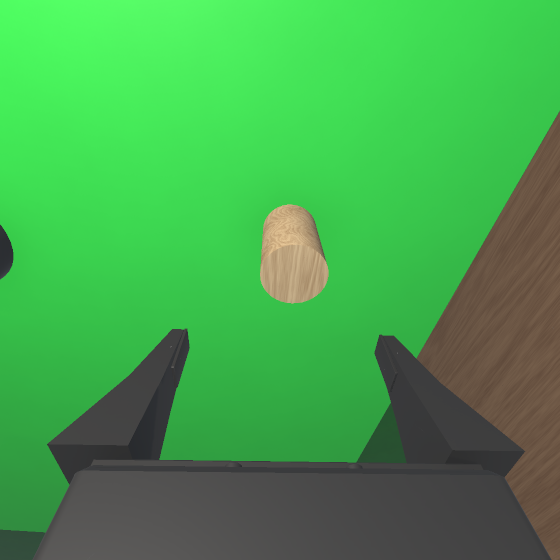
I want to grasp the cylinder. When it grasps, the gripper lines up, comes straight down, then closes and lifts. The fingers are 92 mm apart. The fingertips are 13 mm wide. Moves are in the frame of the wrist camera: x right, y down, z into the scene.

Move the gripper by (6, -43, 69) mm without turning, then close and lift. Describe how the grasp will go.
It's held firmly, and lifts cleanly.

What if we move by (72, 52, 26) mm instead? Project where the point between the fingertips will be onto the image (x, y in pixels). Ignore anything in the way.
(410, 424)

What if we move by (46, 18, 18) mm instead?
(367, 367)

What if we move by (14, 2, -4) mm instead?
(314, 347)

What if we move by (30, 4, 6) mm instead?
(343, 346)

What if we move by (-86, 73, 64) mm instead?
(157, 430)

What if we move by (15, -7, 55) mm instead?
(306, 315)

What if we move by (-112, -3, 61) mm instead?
(117, 319)
